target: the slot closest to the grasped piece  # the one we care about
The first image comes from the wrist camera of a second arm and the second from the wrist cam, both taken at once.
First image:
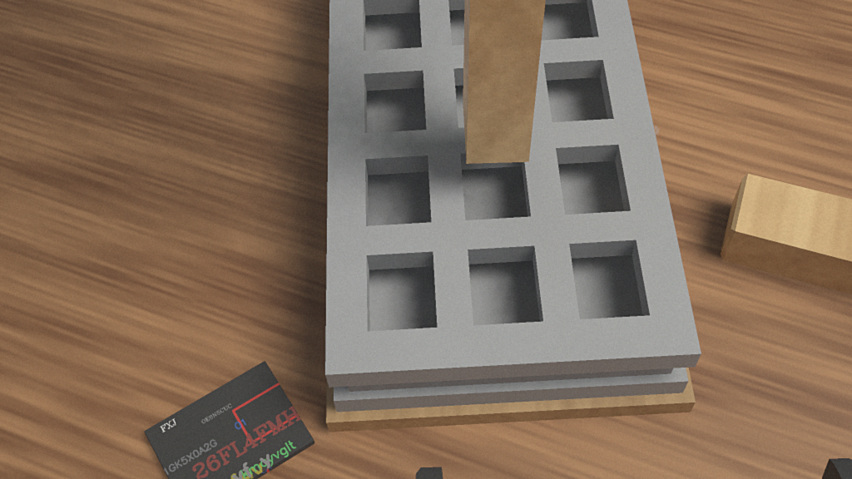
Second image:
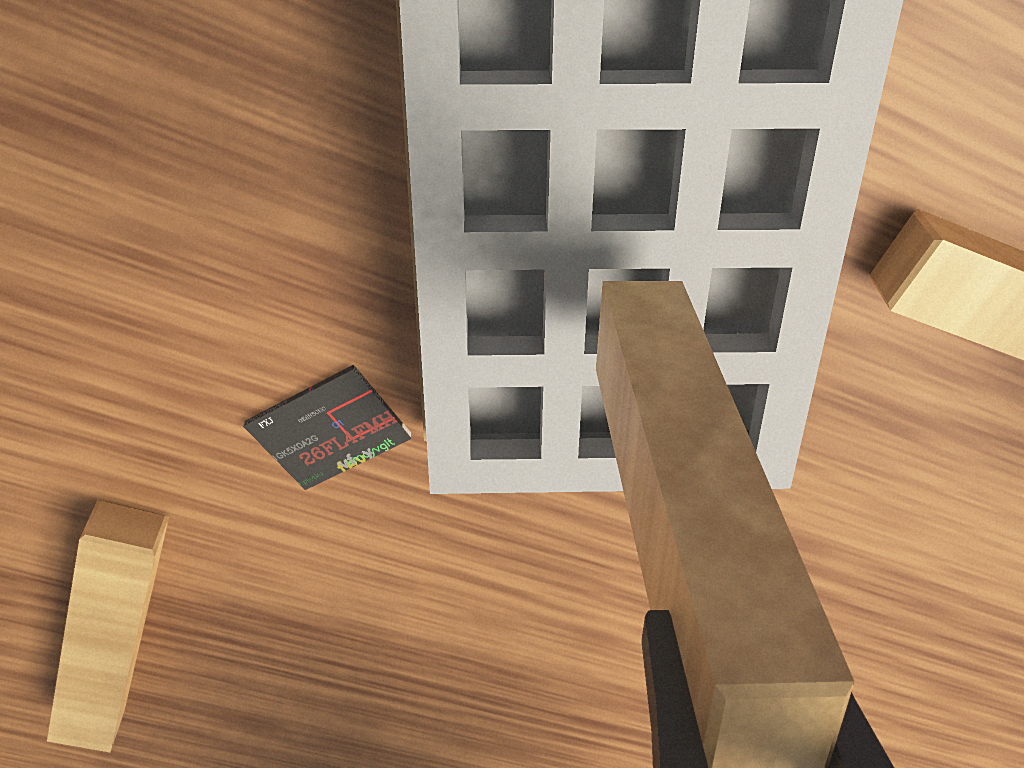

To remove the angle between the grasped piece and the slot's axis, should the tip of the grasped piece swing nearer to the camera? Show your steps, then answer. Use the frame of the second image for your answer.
If it were straight, the grasped piece would be seen about 34° from end-on
It's seen about 31° from end-on
Its rear end leans 34 - 31 = 3° nearer to the camera, so its tip points further from the camera
Final answer: yes
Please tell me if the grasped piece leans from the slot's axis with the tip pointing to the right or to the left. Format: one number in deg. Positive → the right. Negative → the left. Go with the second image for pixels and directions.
-2
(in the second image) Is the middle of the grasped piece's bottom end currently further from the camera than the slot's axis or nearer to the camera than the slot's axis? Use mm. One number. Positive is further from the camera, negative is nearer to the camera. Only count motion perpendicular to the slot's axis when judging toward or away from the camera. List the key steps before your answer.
The second image: tip at (637, 323), slot at (625, 312)
The first image: tip at (495, 135), slot at (494, 184)
Let g be the gap along the axis, d the offset away from the second image's camera, and s the offset to the right in the second image
s ≈ 1.5 mm
In the second image it looks 2.3 mm out along the axis: 0.55 g + 0.84 d - 0.01 s = 2.3
In the first image it looks 11.1 mm out along the axis: 0.57 g - 0.77 d + 0.3 s = 11.1
Solving: g = 11.9 mm, d = -5.0 mm
Final answer: -5.0
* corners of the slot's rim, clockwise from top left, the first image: (460, 153), (523, 149), (531, 216), (465, 220)
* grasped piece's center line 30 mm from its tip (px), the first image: (500, 36)
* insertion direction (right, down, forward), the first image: [0.04, 0.53, 0.85]
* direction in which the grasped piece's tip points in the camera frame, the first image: [0.02, 0.58, 0.81]
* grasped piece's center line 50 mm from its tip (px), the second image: (694, 504)
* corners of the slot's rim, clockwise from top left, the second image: (588, 269), (670, 268), (660, 353), (584, 354)
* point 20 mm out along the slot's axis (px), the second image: (639, 373)
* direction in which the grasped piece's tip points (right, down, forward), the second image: [-0.05, -0.54, 0.84]
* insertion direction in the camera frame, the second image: [-0.03, -0.59, 0.81]
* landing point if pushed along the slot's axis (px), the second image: (628, 288)
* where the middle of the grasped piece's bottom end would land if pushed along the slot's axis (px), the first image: (493, 166)
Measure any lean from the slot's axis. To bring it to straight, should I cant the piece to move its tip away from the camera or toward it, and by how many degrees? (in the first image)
Tip away from the camera, 4°
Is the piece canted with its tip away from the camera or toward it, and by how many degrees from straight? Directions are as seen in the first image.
Tip toward the camera, 4°
